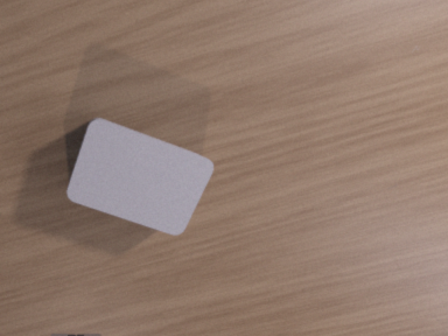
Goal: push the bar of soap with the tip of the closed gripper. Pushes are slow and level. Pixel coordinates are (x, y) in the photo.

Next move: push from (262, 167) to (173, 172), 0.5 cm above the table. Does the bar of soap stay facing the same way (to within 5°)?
Yes.
